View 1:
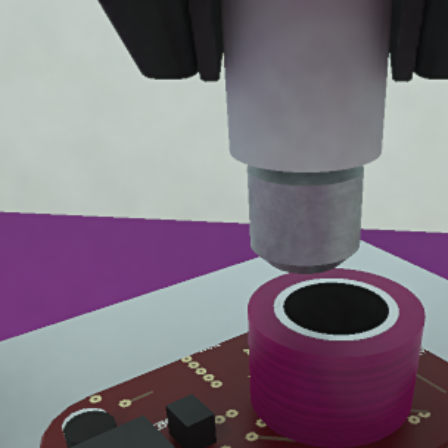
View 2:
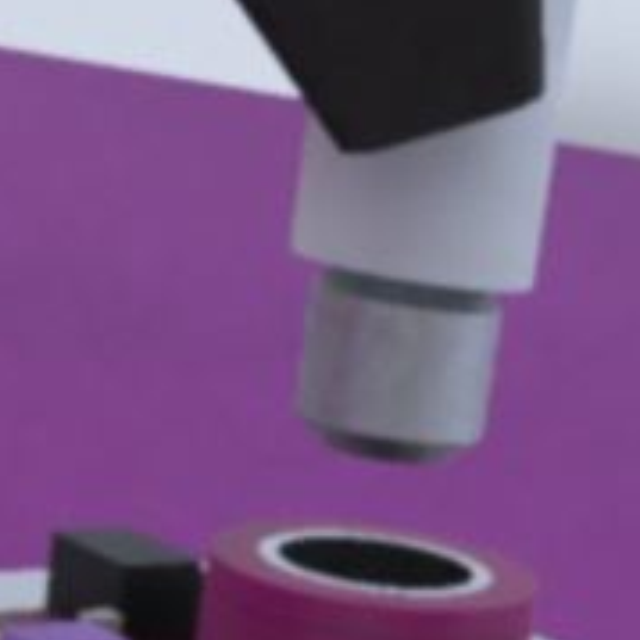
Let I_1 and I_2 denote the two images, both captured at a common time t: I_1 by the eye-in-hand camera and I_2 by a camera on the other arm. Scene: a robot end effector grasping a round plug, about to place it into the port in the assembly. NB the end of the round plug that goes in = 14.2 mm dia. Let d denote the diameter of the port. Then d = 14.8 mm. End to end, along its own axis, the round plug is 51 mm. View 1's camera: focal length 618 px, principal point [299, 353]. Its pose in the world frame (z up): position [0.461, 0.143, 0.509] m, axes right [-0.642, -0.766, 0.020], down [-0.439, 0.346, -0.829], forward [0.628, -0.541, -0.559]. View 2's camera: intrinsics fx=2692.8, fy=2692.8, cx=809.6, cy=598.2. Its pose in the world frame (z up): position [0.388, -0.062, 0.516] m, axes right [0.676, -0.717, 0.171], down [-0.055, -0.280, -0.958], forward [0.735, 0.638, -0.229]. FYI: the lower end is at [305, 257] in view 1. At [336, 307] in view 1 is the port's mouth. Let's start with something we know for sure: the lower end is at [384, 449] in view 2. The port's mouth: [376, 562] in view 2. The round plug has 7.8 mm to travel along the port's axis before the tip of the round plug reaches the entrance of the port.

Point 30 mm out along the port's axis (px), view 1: [350, 74]
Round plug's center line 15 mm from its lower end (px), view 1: [305, 140]
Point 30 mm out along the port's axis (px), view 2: [431, 164]
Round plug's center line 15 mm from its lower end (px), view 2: [413, 253]
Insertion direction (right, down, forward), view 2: [-0.17, 0.96, 0.23]
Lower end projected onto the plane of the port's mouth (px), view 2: [370, 547]
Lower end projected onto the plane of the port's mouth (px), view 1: [303, 308]

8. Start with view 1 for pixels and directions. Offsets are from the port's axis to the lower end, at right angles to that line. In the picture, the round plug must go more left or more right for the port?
More right

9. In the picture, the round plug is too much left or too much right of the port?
Too much left

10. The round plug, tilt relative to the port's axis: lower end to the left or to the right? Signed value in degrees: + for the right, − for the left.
1

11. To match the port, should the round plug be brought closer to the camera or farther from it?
Farther

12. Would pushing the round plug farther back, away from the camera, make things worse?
No
